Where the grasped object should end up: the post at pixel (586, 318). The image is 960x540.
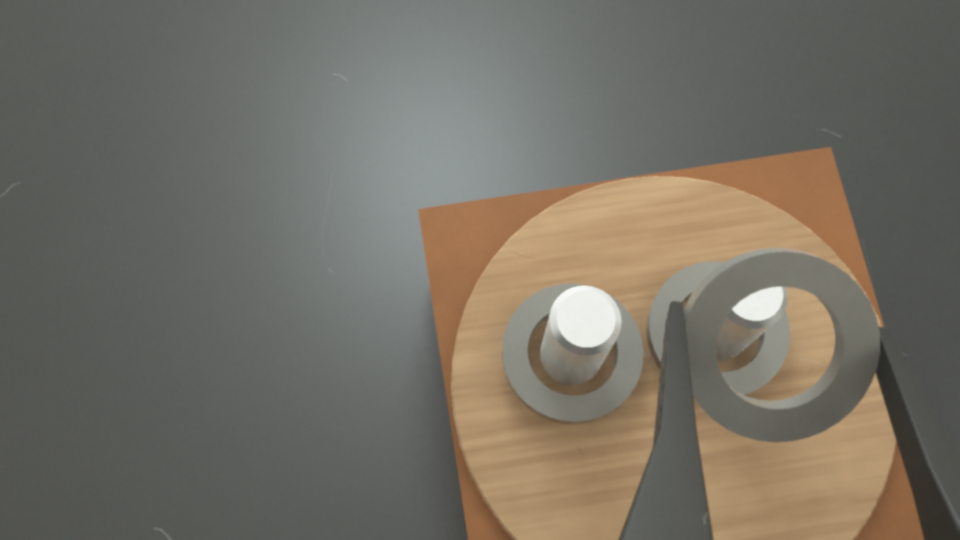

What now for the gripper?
Swing the grasped object's back end 3 degrees right and 27 degrees up in the image, pivoting on its leading end. Move the grasped object 41.0 mm left and 16.3 mm up in the image. Then guide it straight on.
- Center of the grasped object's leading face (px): (772, 341)
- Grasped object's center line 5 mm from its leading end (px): (777, 346)
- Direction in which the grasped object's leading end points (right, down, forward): [0.06, -0.16, 0.98]
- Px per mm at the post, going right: 3.5
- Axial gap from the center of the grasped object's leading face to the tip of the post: 39.0 mm
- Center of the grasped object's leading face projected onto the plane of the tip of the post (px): (732, 374)
